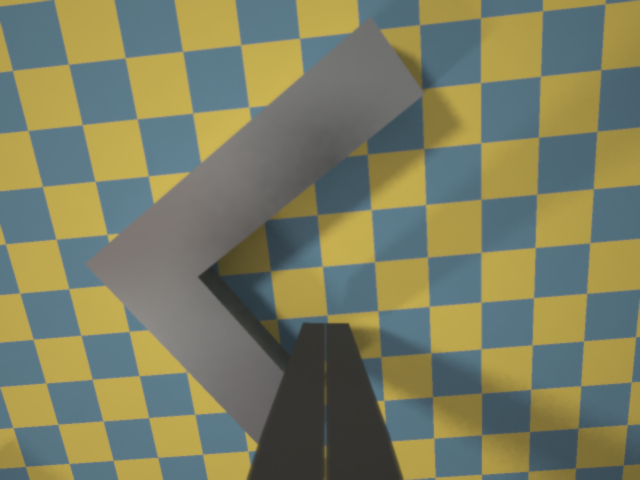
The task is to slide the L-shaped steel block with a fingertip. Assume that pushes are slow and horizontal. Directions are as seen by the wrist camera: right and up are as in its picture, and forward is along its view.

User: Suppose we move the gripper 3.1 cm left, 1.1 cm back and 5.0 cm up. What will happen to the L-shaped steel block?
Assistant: It slides, and turns counterclockwise by about 5° (seen from above).

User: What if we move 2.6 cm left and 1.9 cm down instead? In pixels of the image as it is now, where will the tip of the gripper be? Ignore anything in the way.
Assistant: [248, 395]

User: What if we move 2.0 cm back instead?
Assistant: [326, 357]
